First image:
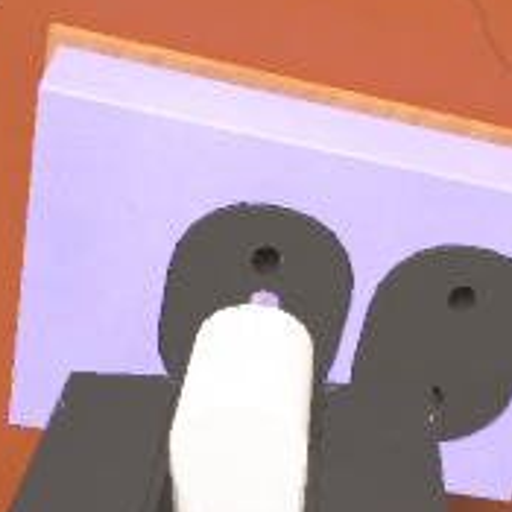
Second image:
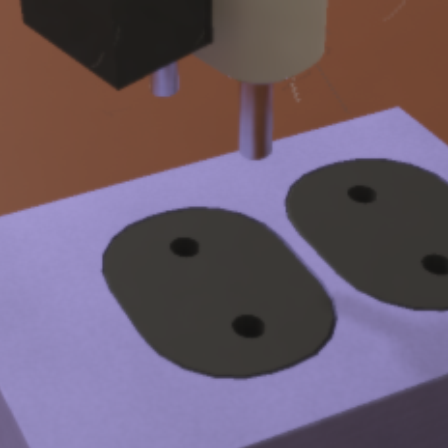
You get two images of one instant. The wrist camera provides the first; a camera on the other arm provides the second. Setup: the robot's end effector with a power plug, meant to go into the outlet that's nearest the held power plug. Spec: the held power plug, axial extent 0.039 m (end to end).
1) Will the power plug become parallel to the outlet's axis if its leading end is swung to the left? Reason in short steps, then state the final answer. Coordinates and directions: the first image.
Leading end at (264, 367)
30 mm back along its center line: (246, 489)
If it were straight, that would be at (273, 489)
The difference has a component of 26.7 px to the left
At about 8.57 px/mm, that's 26.7 / 8.57 = 3.1 mm
Its back end leans asin(3.1 / 30) = 6° that way, so its leading end points to the right
Answer: Yes
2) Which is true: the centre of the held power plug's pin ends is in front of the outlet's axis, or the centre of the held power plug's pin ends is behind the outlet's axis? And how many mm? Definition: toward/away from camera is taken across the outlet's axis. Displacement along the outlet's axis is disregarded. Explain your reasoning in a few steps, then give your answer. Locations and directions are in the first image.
The first image: leading end at (264, 367), outlet at (254, 315)
The second image: leading end at (207, 120), outlet at (215, 285)
Let g be the gap along the axis, d the offset away from the first image's camera, and s the offset to the right in the first image
s ≈ 0.9 mm
In the first image it looks 7.2 mm out along the axis: 0.43 g + 0.9 d - 0.01 s = 7.2
In the second image it looks 22.6 mm out along the axis: 0.74 g - 0.45 d + 0.5 s = 22.6
Solving: g = 27.0 mm, d = -4.9 mm
Answer: 4.9 mm in front
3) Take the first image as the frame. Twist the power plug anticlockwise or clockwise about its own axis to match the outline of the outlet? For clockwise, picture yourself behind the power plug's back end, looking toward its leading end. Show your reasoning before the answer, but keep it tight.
Across its leading end, its midline runs from (249, 366) to (279, 367)
Matched to the outlet, that would run from (249, 363) to (278, 370)
So it's rolled about 12° anticlockwise
Answer: Clockwise
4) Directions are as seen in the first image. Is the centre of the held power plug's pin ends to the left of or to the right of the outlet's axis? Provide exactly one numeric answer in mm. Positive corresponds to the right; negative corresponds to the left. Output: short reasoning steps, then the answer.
Leading end at (264, 367), outlet at (254, 315)
Gap along the axis ≈ 26.9 mm
Pushed straight in, it lands at (258, 286)
Its miss has a component of 5.7 px to the right
Scale that way ≈ 6.2 px/mm
Offset = 5.7 / 6.2 = 0.9 mm
Answer: 0.9
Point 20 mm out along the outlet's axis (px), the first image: (258, 374)
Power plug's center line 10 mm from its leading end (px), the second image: (206, 61)
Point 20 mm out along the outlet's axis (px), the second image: (225, 178)
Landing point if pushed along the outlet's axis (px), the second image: (197, 265)
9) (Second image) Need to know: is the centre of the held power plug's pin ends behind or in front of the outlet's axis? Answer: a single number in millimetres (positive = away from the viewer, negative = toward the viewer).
4.0
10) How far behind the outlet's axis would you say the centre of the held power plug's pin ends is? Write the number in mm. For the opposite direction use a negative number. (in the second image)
4.0
